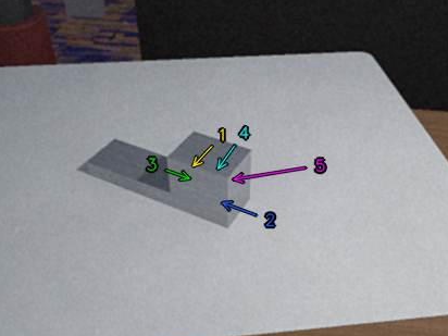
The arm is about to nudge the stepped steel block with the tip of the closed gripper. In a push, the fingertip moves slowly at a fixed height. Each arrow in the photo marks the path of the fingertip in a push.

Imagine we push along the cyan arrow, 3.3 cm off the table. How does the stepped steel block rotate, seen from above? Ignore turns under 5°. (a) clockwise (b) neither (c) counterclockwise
a
